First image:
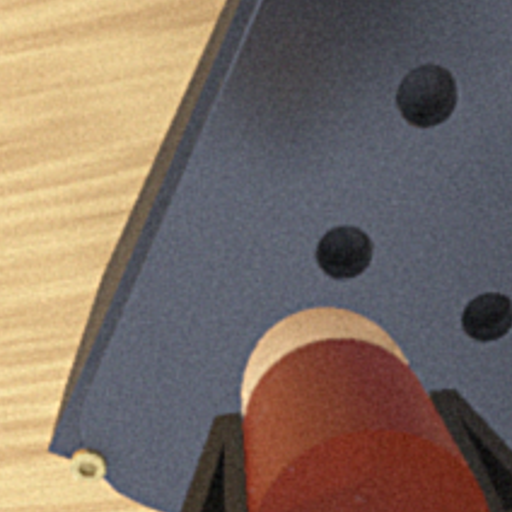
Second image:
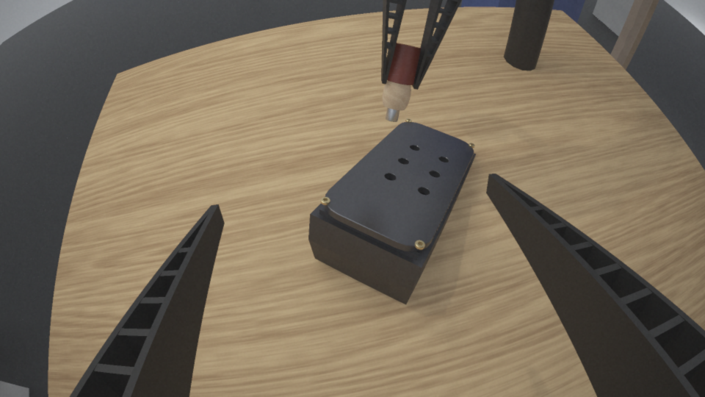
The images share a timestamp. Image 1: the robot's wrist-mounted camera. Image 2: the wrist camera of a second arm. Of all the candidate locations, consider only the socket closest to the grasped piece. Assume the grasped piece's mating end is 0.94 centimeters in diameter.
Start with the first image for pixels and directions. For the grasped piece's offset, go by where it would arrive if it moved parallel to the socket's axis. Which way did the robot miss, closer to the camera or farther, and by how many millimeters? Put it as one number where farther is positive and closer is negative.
-6.8 mm
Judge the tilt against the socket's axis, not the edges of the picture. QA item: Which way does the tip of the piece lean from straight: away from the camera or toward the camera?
The tip leans 10.1° away from the camera.
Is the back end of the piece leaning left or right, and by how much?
Right, 3.3°
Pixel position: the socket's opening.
(345, 253)
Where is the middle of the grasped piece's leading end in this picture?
(314, 351)
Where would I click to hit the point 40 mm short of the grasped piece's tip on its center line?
(348, 466)
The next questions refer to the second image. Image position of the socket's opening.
(390, 176)
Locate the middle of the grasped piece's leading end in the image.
(391, 120)
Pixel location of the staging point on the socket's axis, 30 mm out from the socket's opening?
(398, 144)
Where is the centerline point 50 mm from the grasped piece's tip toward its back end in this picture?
(405, 54)
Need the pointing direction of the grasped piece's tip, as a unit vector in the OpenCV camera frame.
[-0.16, 0.86, 0.48]
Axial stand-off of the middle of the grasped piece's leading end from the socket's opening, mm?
47.0 mm
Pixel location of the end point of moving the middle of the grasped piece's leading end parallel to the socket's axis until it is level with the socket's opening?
(380, 171)
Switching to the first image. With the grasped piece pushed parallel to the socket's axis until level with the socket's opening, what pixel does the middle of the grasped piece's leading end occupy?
(297, 224)
